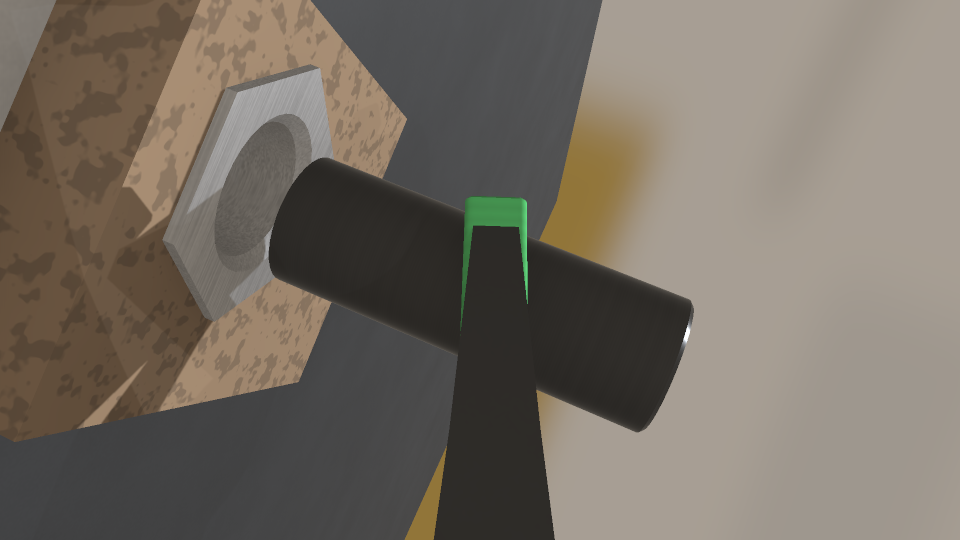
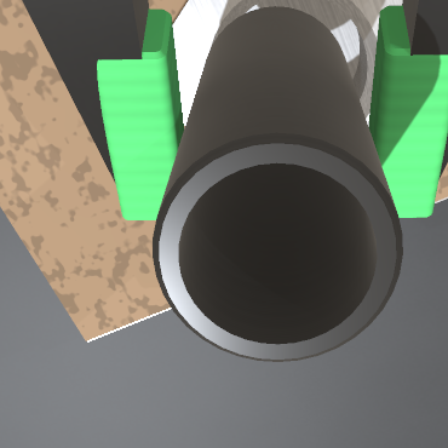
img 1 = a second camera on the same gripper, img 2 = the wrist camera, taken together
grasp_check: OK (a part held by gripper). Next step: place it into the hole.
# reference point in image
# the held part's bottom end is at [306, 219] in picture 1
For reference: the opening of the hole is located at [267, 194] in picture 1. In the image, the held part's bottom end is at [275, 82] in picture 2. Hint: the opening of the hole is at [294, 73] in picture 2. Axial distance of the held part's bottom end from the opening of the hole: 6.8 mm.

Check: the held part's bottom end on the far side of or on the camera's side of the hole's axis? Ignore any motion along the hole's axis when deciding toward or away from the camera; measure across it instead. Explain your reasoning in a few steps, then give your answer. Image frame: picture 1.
Picture 1: tip at [306, 219], hole at [267, 194]
Picture 2: tip at [275, 82], hole at [294, 73]
Let g be the gap along the axis, d the offset away from picture 1's camera, and s the offset downward in picture 1
s ≈ 1.4 mm
In picture 1 it looks 7.2 mm out along the axis: 0.9 g + 0.45 d = 7.2
In picture 2 it looks -2.9 mm across the axis (right is positive): -0.95 d - 0.3 s = -2.9
Solving: g = 6.7 mm, d = 2.6 mm
So: far side
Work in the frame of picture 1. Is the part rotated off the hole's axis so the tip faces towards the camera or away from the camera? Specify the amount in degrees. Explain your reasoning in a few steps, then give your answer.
If it were straight, the part would be seen about 67° from end-on
It's seen about 67° from end-on
Its back end leans 67 - 67 = 0°
So: 0 degrees
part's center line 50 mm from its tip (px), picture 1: [588, 335]
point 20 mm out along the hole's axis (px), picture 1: [376, 238]
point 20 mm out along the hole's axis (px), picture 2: [297, 107]
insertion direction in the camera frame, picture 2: [0.01, -0.49, 0.87]
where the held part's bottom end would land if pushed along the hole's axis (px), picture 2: [275, 72]
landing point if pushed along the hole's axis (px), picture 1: [270, 205]
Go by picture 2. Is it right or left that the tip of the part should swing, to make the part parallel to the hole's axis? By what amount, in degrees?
0 degrees
